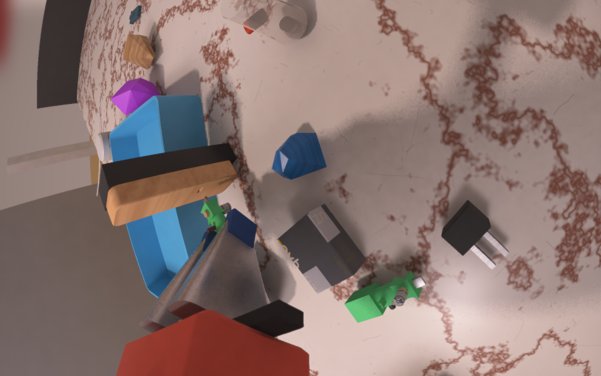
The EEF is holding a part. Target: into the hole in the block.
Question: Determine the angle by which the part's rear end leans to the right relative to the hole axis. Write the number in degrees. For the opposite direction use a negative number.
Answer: +4

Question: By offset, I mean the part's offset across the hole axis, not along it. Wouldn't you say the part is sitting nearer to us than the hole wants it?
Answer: No

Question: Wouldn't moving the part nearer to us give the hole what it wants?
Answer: Yes

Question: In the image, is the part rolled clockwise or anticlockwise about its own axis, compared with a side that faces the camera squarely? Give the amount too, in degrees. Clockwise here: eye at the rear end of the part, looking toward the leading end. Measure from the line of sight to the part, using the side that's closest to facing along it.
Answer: Hard to tell from this view: somewhere between 37° clockwise and 16° anticlockwise. I'd look again from closer, or from another side.

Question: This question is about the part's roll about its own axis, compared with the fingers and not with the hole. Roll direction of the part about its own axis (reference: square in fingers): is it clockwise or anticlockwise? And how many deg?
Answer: Unclear from this view: somewhere between 8° anticlockwise and 61° anticlockwise. A closer look or another angle would help.

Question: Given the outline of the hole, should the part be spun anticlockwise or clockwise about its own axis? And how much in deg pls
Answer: Can't tell exactly from this view: somewhere between 49° clockwise and 4° anticlockwise. A closer look or another angle would help.

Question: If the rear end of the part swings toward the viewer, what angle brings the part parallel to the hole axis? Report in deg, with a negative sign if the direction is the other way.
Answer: -7
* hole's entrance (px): [200, 189]
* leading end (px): [204, 198]
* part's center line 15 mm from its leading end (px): [217, 219]
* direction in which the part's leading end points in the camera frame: [-0.60, -0.77, 0.22]
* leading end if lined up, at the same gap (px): [203, 197]
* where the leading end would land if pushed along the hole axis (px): [200, 191]
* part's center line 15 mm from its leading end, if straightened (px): [216, 221]
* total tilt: 8°
